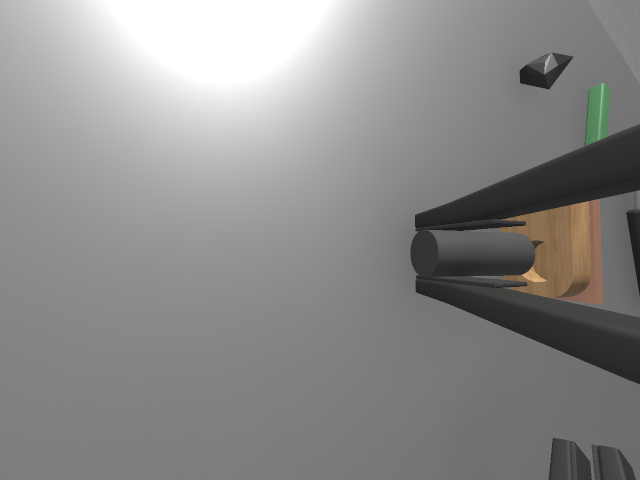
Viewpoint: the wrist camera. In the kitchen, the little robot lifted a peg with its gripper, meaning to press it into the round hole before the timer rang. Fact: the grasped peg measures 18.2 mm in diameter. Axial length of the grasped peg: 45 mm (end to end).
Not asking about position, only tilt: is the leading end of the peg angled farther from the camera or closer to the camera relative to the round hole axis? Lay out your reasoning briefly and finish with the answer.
If it were straight, the peg would be seen about 37° from end-on
It's seen about 42° from end-on
Its tail end leans 42 - 37 = 5° farther from the camera, so its leading end points closer to the camera
Answer: Closer
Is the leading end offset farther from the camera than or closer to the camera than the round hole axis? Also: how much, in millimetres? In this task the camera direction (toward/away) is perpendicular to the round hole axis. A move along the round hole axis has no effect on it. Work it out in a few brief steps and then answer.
Leading end at [515, 254], round hole at [536, 261]
Gap along the axis ≈ 13.7 mm
Pushed straight in, it lands at [537, 254]
Its miss has a component of 1.2 px closer to the camera
Scale that way ≈ 2.28 px/mm
Offset = 1.2 / 2.28 = 0.5 mm
Answer: 0.5 mm closer
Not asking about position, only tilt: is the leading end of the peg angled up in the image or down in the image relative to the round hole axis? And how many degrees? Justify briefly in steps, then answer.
Leading end at [515, 254]
30 mm back along its center line: [456, 253]
If it were straight, that would be at [461, 253]
The difference has a component of 0.5 px up in the image
At about 2.53 px/mm, that's 0.5 / 2.53 = 0.2 mm
Its tail end leans asin(0.2 / 30) = 0° that way
Answer: 0 deg
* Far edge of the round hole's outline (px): [516, 261]
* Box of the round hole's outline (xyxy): [516, 240, 558, 282]
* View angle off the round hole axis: 34 deg
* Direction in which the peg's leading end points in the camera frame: [0.96, 0.02, 0.28]
